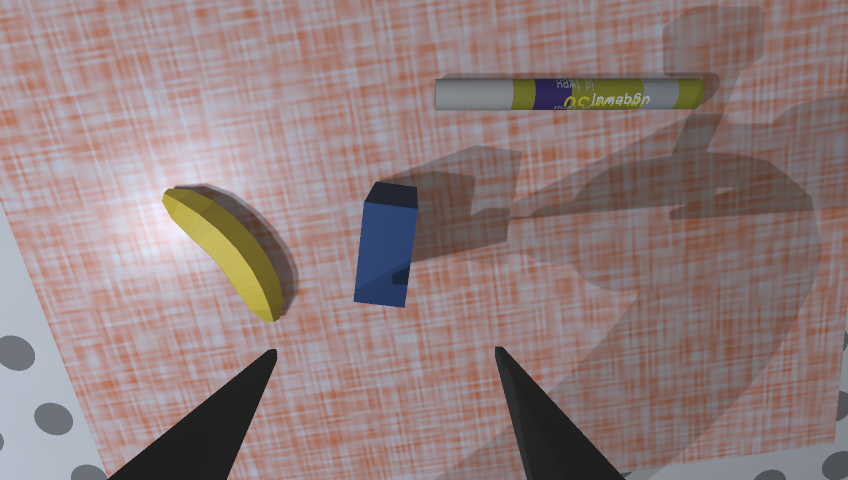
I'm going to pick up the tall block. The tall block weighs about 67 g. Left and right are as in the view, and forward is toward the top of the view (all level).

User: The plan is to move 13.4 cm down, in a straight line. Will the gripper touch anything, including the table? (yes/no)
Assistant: yes
